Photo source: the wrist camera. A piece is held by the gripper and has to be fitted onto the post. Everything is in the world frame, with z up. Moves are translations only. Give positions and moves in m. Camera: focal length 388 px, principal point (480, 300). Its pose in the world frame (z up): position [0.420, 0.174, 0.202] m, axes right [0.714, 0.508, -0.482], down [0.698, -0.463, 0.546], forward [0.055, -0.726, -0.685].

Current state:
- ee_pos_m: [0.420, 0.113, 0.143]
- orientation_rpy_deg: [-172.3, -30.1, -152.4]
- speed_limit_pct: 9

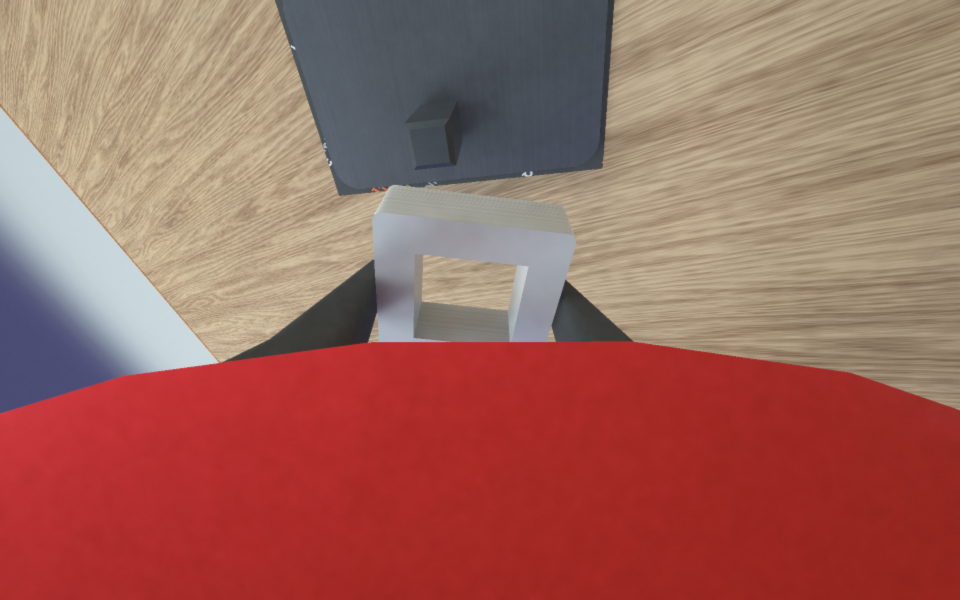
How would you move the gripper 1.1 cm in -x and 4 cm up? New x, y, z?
[0.409, 0.113, 0.183]

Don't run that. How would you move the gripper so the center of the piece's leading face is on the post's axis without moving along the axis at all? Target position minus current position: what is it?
[-0.018, -0.003, 0.008]
